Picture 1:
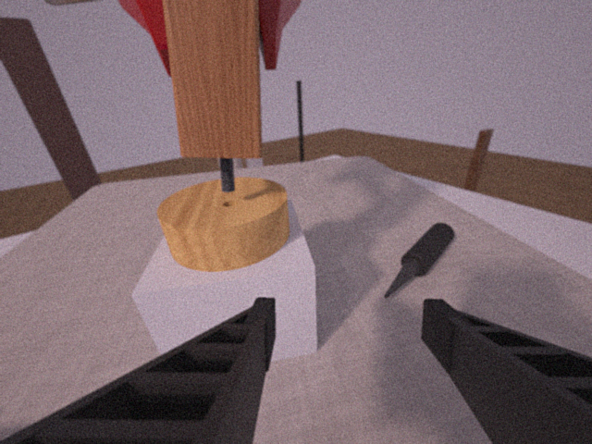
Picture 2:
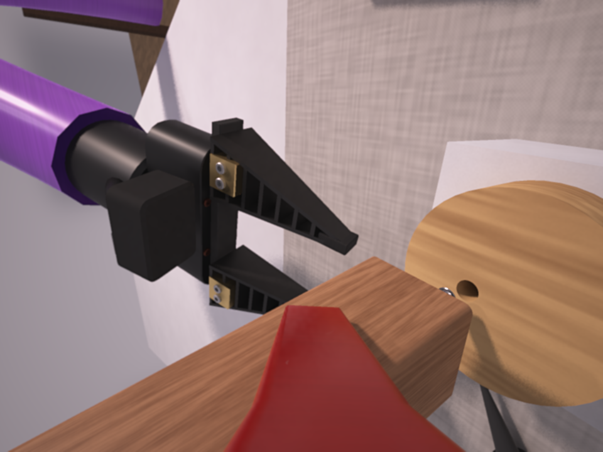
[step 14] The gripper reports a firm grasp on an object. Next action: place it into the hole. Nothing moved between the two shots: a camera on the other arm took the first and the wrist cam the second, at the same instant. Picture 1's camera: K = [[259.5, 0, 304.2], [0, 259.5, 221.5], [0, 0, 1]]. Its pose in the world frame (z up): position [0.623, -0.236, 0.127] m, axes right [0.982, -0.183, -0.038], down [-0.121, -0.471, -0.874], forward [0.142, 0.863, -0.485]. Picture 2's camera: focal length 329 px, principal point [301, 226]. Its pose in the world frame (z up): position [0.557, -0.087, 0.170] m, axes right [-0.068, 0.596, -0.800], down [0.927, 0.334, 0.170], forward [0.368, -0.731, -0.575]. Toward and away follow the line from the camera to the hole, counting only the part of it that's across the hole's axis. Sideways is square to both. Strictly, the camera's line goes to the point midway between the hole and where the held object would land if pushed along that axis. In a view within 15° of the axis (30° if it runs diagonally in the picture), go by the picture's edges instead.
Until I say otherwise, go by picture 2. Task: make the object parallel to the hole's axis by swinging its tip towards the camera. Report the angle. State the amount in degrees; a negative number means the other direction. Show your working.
If it were straight, the object would be seen about 37° from end-on
It's seen about 42° from end-on
Its tail end leans 42 - 37 = 5° away from the camera, so its tip points towards the camera
Final answer: -5
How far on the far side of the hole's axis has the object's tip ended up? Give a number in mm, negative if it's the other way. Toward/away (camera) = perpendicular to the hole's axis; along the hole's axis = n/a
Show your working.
Picture 2: tip at [446, 296], hole at [467, 290]
Picture 1: tip at [228, 190], hole at [230, 203]
Let g be the gap along the axis, d the offset away from picture 2's camera, and s the offset downward in picture 2
s ≈ -1.3 mm
In picture 2 it looks 5.5 mm out along the axis: 0.56 g + 0.83 d + 0.01 s = 5.5
In picture 1 it looks 5.8 mm out along the axis: 0.92 g - 0.27 d + 0.29 s = 5.8
Solving: g = 7.2 mm, d = 1.8 mm
Final answer: 1.8
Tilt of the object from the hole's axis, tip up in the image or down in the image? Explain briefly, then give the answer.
Tip at [446, 296]
30 mm back along its center line: [377, 345]
If it were straight, that would be at [377, 333]
The difference has a component of 10.4 px down in the image
At about 4.53 px/mm, that's 10.4 / 4.53 = 2.3 mm
Its tail end leans asin(2.3 / 30) = 4° that way, so its tip points up in the image
Final answer: up
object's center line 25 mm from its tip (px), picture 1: [224, 130]
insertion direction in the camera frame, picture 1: [0.04, 0.87, 0.49]
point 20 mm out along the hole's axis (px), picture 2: [428, 312]
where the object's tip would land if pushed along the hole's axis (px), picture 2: [459, 289]
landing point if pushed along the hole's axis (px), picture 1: [231, 205]
